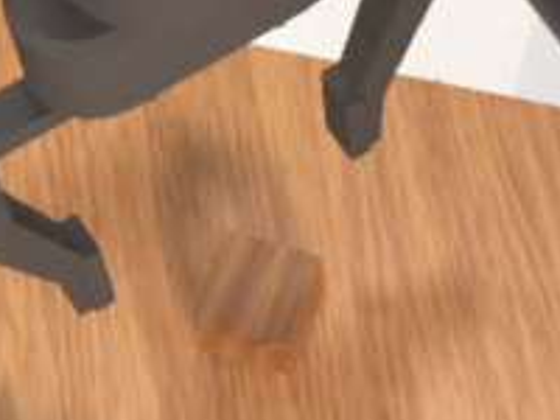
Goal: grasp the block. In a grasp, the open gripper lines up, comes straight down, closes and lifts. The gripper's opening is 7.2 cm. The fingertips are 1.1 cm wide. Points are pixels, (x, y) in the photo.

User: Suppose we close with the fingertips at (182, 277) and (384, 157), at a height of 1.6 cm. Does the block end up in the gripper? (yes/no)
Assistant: no
